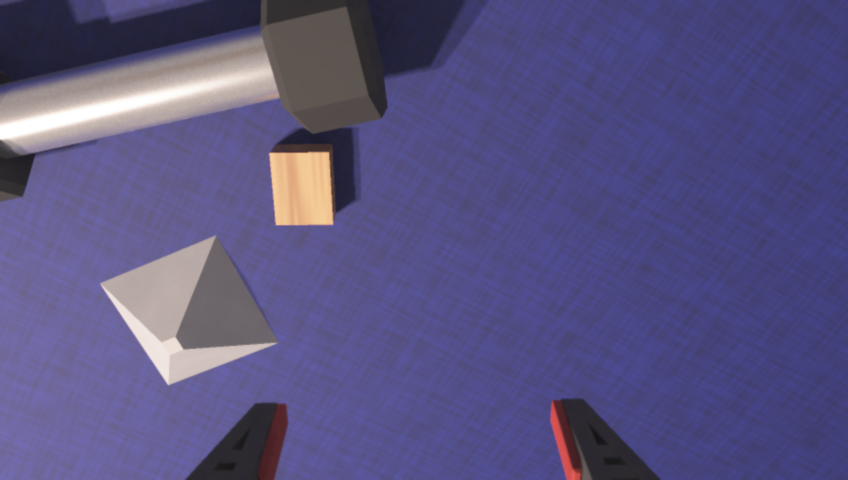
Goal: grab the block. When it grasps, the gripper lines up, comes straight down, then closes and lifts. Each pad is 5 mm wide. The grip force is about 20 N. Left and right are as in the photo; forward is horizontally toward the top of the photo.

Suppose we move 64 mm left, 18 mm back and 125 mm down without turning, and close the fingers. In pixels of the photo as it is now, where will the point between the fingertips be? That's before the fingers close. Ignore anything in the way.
(243, 246)

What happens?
The fingers miss it, and close on air.

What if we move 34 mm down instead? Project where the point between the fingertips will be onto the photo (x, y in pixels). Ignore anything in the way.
(418, 326)

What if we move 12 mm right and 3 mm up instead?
(479, 421)
